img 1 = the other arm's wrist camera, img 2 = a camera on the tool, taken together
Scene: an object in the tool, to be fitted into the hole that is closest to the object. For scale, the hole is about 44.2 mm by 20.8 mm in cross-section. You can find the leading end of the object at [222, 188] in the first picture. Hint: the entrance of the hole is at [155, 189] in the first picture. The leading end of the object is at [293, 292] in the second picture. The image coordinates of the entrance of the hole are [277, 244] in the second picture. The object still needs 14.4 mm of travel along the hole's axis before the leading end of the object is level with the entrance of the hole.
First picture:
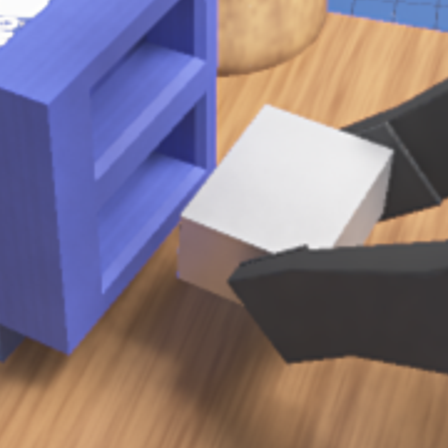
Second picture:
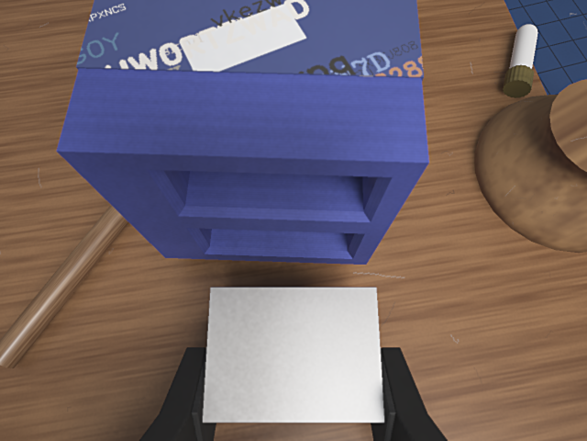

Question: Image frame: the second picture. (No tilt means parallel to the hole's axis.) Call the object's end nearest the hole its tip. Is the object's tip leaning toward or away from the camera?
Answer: It's leaning toward the camera.
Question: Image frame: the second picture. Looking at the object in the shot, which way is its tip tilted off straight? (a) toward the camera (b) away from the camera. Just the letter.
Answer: a
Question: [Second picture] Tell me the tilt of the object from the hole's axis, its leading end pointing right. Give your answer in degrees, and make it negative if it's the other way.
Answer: -2
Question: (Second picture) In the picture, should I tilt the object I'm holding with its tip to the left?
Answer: No
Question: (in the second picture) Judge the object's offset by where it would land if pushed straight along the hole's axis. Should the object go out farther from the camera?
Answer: Yes
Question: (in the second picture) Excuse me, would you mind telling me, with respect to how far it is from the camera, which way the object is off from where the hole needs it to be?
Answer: Too near the camera
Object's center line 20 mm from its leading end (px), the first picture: [302, 219]
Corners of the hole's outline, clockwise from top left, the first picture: [202, 102], [202, 169], [106, 281], [102, 213]
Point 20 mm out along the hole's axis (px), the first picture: [232, 218]
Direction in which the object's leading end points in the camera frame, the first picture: [-0.86, -0.32, 0.39]
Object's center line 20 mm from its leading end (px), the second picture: [293, 368]
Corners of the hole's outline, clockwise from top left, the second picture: [195, 230], [356, 236], [347, 257], [209, 252]
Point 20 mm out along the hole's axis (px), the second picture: [273, 313]
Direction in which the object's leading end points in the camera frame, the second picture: [0.00, -0.95, 0.30]
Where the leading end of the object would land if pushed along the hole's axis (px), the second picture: [295, 243]
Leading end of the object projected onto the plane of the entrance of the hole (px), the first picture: [167, 168]
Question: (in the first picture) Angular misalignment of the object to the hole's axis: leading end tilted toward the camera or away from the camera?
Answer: Toward
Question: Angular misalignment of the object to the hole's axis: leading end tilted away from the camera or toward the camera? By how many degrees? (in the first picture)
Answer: 4° toward
